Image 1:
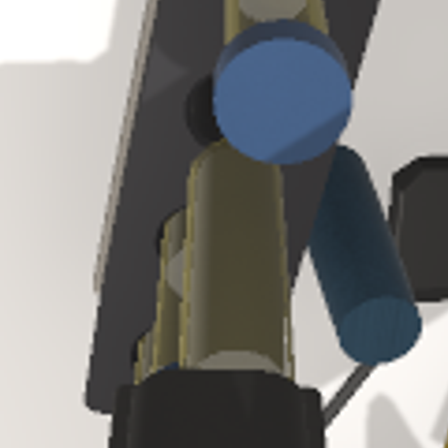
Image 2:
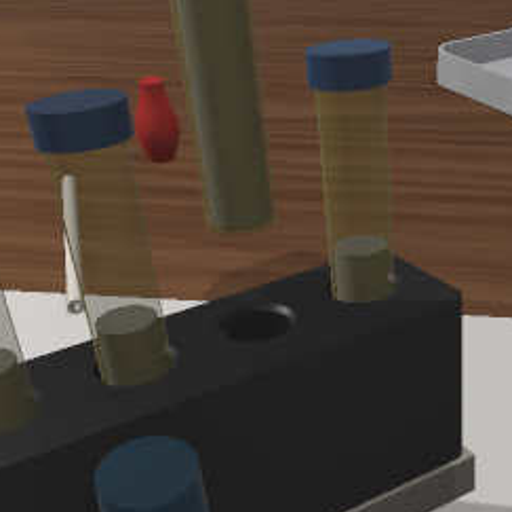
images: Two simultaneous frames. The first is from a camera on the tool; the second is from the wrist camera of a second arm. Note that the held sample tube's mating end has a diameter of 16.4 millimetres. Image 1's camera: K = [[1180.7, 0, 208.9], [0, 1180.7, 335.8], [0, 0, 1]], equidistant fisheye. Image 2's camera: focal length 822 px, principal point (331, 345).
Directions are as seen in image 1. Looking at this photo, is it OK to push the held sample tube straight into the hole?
Yes. It's lined up and straight, so push it straight in.
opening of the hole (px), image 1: (234, 112)
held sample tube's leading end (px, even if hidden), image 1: (235, 176)
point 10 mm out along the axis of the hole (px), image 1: (234, 135)
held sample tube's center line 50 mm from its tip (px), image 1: (236, 347)
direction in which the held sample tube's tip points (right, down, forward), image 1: [0.01, -0.60, 0.80]
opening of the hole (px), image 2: (256, 322)
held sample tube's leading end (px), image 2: (243, 224)
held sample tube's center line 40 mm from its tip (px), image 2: (217, 43)
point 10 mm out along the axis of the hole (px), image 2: (251, 285)
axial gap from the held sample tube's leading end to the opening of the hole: 26 mm
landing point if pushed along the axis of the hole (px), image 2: (256, 322)
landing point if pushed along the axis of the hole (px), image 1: (234, 113)
